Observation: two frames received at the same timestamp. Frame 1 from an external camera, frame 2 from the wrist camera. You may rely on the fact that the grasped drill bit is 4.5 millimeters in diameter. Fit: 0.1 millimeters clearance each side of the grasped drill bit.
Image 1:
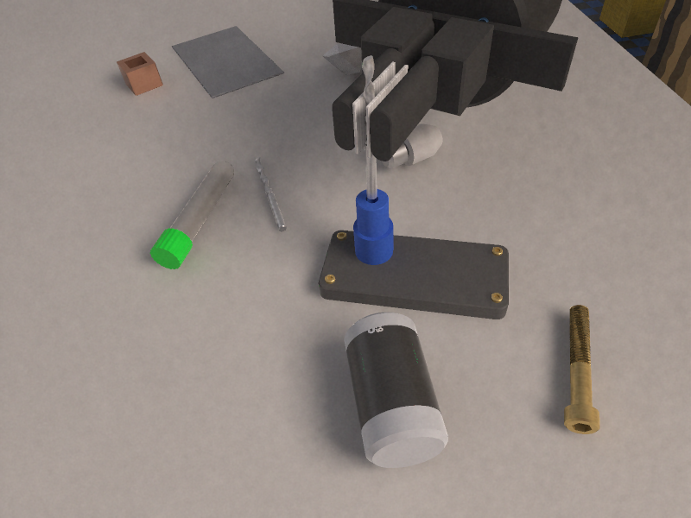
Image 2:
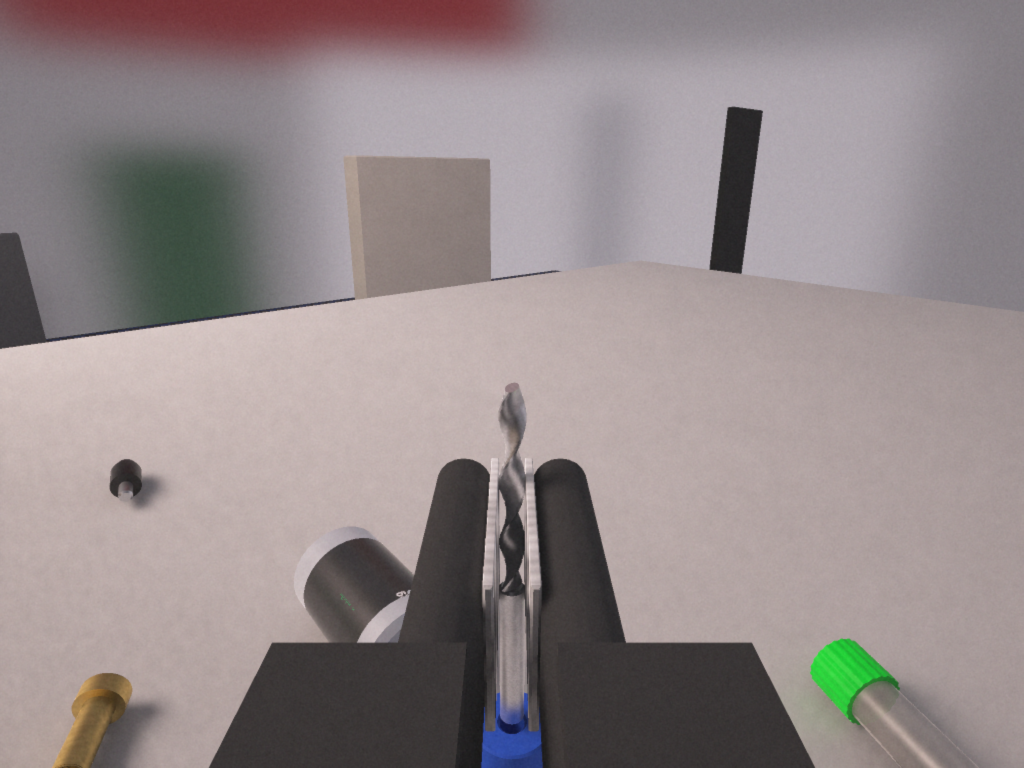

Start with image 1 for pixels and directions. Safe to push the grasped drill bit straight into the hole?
Yes. It's lined up and straight, so guide it straight in.
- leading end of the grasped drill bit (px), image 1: [372, 196]
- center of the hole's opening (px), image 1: [372, 198]
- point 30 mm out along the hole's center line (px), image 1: [369, 143]
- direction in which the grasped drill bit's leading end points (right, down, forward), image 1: [0.06, 0.66, 0.75]
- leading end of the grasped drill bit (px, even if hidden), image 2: [511, 715]
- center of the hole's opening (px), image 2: [512, 721]
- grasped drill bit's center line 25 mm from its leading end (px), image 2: [511, 605]
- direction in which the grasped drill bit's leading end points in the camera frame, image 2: [0.00, 0.94, 0.34]
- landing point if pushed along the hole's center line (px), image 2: [511, 720]
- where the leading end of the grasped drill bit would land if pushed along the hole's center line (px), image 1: [372, 199]
